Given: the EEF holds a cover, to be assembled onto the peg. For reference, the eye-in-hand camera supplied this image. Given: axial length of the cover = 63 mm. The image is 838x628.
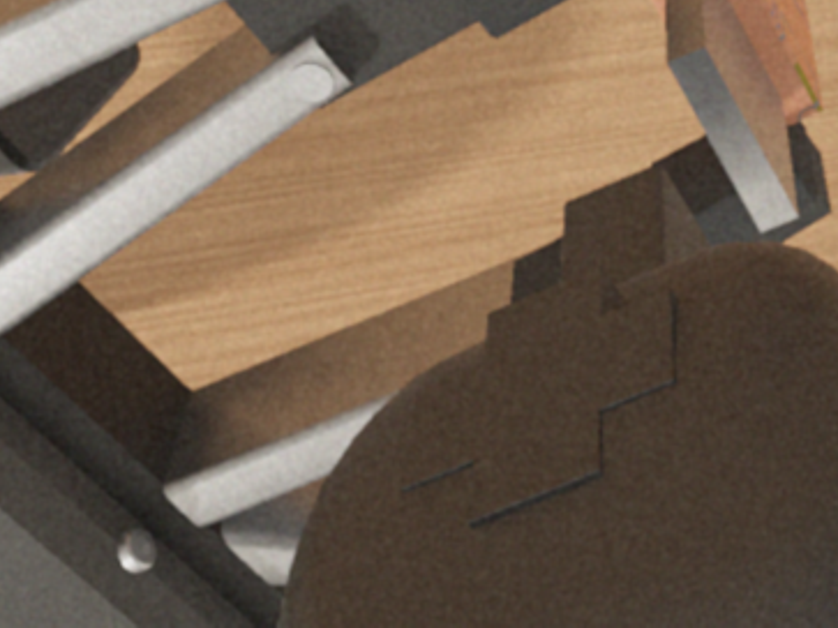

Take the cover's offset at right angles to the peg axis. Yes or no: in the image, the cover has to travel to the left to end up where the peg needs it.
No

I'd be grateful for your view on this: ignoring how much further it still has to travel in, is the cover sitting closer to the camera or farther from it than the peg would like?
farther

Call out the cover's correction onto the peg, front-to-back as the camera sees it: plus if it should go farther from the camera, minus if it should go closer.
-3.2 mm
